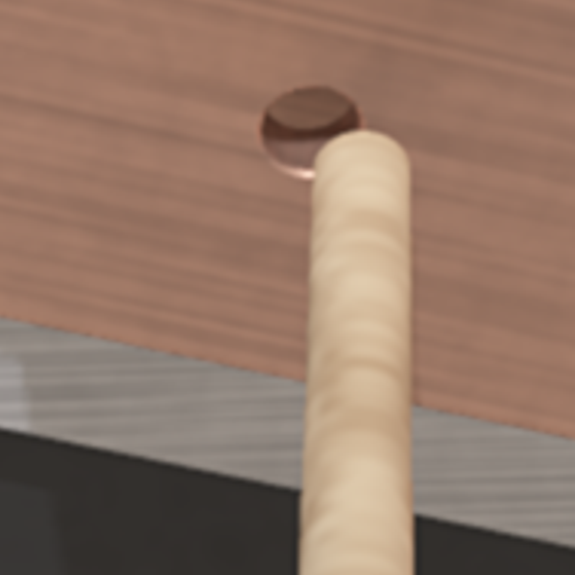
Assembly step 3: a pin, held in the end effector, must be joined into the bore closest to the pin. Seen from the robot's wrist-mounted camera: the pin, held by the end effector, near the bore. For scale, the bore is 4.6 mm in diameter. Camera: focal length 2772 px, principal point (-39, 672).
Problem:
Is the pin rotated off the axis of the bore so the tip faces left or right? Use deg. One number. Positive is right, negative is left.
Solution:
3

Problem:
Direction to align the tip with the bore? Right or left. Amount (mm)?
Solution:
Left, 2 mm

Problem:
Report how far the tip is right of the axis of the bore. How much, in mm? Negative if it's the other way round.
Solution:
2
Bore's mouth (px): (311, 132)
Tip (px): (361, 172)
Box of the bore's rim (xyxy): [260, 90, 361, 172]
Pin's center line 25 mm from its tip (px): (356, 551)
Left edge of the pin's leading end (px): (313, 175)
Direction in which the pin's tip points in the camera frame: [0.11, -0.72, 0.69]
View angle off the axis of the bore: 35°
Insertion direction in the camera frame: [0.05, -0.72, 0.69]
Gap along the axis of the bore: 4 mm
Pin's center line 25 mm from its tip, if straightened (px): (393, 554)
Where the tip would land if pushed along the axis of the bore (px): (357, 125)
